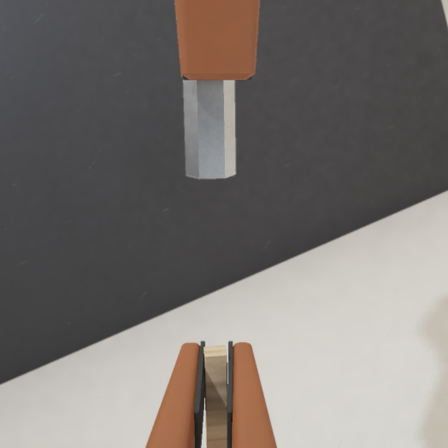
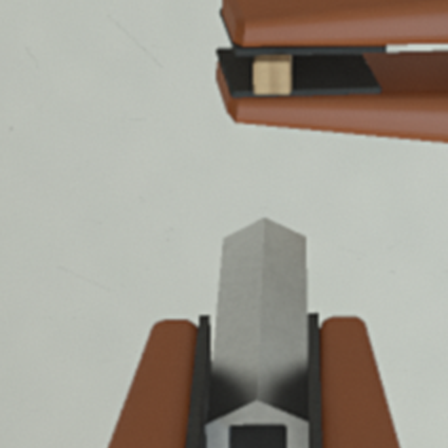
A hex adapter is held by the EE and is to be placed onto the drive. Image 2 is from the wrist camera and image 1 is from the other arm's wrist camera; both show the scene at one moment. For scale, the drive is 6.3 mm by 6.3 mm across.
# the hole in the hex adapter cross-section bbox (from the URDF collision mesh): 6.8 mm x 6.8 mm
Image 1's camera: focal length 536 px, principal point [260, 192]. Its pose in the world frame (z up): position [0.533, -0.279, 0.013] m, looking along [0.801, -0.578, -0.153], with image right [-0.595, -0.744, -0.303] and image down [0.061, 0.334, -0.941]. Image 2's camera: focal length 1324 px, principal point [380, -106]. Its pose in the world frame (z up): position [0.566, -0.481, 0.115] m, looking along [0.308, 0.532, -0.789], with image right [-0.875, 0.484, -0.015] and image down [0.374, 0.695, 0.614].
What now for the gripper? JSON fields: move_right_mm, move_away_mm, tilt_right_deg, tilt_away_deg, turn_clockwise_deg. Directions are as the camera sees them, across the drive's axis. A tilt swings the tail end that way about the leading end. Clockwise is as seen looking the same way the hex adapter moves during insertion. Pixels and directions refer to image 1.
{"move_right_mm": 0.2, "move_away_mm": 0.0, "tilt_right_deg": 0, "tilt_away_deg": 0, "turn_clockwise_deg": 0}
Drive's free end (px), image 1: [215, 351]
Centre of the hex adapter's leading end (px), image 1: [211, 175]
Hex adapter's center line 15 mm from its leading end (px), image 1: [209, 119]
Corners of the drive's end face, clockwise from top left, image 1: [203, 346], [225, 345], [227, 355], [204, 357]
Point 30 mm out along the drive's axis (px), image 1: [213, 250]
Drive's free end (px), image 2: [272, 78]
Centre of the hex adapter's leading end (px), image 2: [265, 256]
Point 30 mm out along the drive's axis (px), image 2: [268, 172]
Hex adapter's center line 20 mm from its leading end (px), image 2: [261, 352]
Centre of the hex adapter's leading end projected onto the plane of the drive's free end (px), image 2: [272, 79]
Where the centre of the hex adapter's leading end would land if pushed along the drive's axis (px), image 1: [214, 351]
